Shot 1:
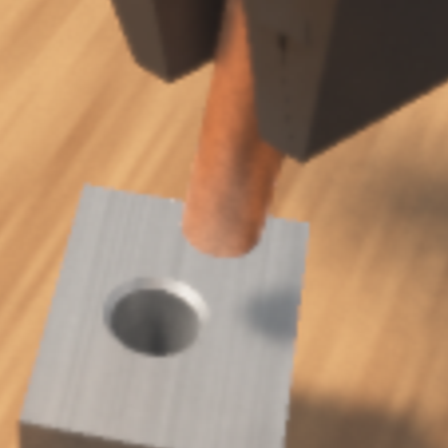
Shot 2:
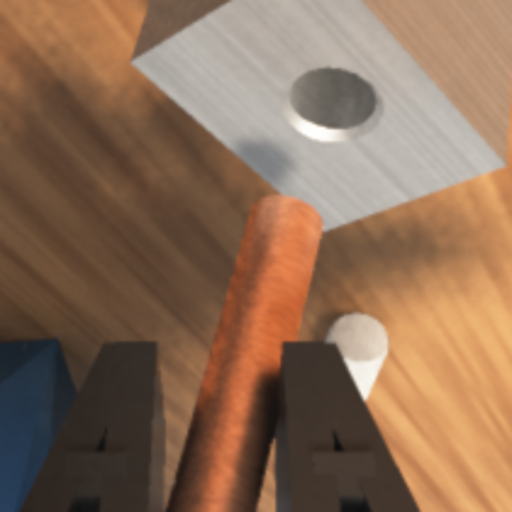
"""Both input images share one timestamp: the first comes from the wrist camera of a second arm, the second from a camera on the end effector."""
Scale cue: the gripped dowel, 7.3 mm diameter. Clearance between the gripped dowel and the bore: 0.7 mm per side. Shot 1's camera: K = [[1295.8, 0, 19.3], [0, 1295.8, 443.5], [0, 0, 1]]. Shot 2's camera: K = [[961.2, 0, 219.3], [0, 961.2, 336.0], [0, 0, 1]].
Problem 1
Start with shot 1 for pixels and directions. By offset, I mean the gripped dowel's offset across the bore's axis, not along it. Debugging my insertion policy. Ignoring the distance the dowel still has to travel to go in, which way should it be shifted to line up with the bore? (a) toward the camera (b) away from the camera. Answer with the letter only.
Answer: a
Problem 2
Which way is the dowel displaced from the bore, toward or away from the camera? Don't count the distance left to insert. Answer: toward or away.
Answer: away
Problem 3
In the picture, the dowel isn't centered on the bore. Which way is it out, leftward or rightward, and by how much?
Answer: Rightward, 4.4 mm
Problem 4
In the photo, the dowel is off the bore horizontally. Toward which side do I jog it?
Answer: The left side
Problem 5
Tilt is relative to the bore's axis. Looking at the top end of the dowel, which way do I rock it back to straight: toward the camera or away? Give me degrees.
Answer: Away from the camera, 3°
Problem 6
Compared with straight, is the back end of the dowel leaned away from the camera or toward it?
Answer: Toward the camera
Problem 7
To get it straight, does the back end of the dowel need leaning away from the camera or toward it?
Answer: Away from the camera
